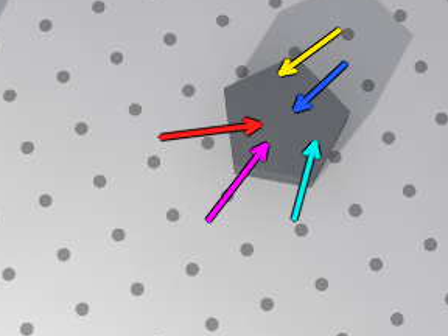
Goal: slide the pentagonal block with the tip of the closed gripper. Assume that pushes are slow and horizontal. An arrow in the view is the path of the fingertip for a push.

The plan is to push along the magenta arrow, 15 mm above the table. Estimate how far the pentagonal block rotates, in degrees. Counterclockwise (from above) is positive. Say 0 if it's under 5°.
0
